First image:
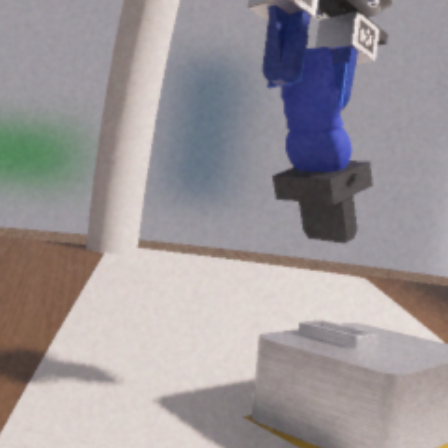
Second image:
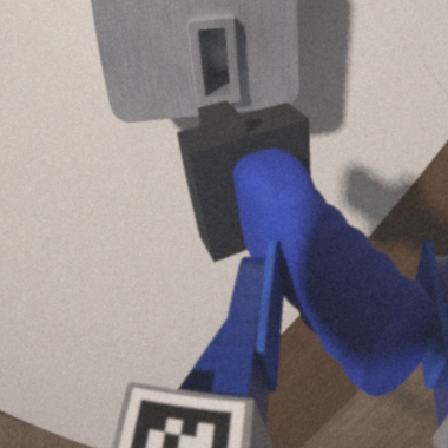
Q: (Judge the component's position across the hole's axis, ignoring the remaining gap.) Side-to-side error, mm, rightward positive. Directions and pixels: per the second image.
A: 1.1 mm
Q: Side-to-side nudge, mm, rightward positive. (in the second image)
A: -1.1 mm
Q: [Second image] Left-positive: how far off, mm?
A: -1.1 mm
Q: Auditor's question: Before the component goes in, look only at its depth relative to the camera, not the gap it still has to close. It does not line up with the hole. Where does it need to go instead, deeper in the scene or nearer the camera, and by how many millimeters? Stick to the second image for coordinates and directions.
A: Nearer the camera, 8.7 mm
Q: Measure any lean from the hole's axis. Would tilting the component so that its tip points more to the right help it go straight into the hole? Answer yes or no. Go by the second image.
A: yes
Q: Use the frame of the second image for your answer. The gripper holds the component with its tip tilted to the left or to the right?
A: The tip is tilted to the left.
